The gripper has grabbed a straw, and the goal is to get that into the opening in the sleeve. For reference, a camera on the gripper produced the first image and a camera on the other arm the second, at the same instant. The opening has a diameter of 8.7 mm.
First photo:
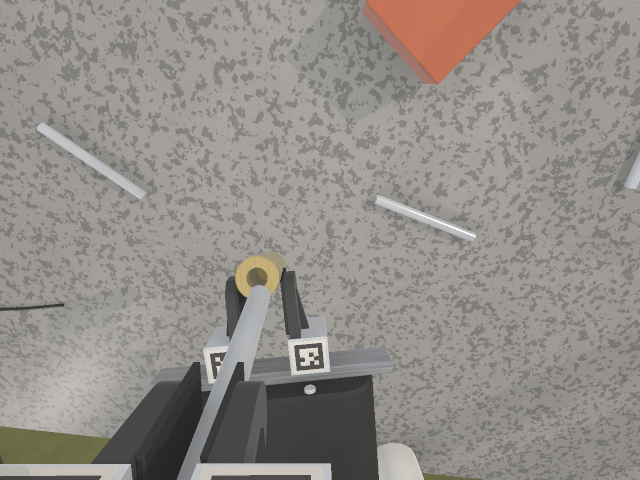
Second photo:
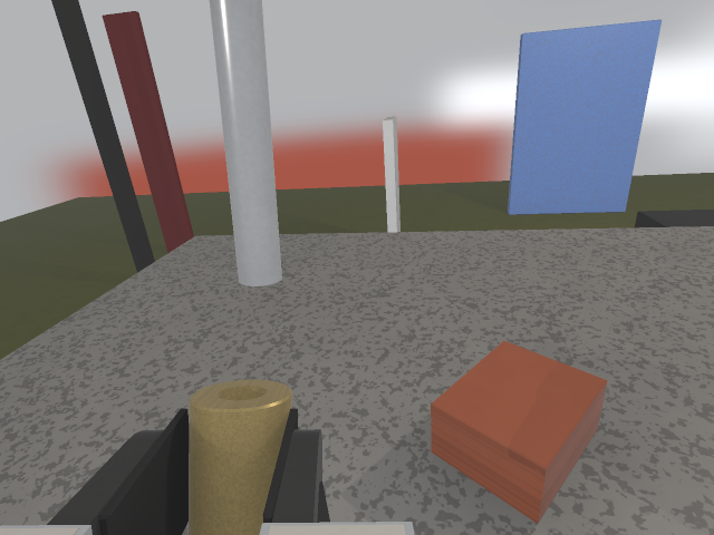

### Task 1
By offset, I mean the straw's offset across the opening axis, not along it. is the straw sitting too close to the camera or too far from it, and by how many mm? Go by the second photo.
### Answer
too close to the camera, 5 mm
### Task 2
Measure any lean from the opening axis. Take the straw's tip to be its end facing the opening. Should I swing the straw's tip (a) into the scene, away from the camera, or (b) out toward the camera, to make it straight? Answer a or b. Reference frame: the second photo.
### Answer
b
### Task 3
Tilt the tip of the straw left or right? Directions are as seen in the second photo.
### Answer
Left
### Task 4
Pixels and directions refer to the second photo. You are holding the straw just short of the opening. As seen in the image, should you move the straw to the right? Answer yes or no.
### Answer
No
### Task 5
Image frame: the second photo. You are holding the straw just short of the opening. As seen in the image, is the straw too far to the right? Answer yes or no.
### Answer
Yes
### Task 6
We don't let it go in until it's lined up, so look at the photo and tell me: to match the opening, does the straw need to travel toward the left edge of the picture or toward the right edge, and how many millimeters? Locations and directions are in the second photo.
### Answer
Toward the left edge, 3 mm
